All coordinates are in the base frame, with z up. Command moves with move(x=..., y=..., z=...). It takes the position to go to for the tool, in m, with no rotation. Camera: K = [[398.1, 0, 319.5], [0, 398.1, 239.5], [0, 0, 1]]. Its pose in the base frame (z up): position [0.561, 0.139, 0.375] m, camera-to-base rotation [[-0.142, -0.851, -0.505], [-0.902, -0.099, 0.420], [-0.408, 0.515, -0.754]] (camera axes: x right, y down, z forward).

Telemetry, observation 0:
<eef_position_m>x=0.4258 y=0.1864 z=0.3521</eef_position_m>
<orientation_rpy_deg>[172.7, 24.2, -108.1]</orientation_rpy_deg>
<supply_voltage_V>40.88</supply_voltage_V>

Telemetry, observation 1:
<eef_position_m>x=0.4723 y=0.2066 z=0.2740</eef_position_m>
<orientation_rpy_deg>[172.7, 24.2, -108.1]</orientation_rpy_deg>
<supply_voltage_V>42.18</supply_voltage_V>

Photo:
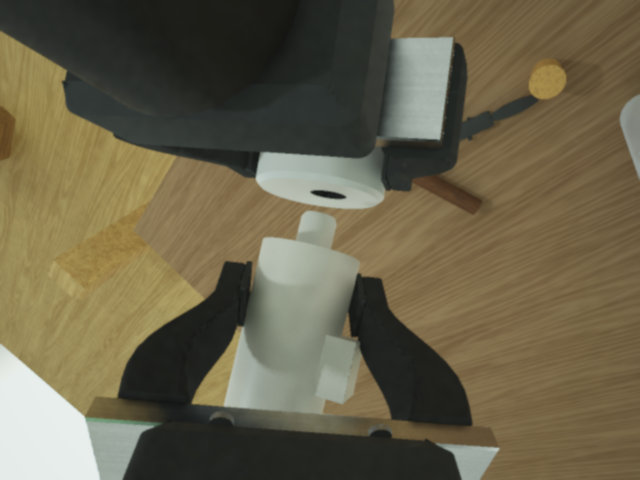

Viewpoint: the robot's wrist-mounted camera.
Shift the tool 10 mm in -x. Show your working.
Now at x=0.4723 y=0.2066 z=0.2740
Move by x=-0.0100 y=0.0000 z=0.0000
x: 0.4723 - 0.0100 = 0.4623
y: 0.2066 + 0.0000 = 0.2066
z: 0.2740 + 0.0000 = 0.2740
Answer: move(x=0.4623, y=0.2066, z=0.2740)
